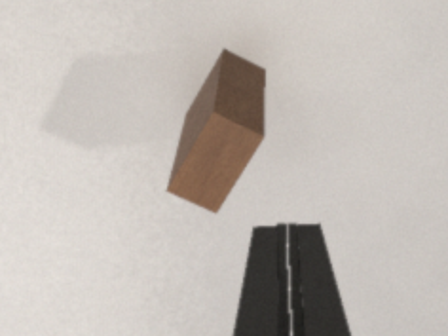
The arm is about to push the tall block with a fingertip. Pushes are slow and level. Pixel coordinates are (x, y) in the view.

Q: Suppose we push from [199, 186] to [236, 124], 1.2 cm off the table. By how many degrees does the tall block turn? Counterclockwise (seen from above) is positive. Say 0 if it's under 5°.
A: 34
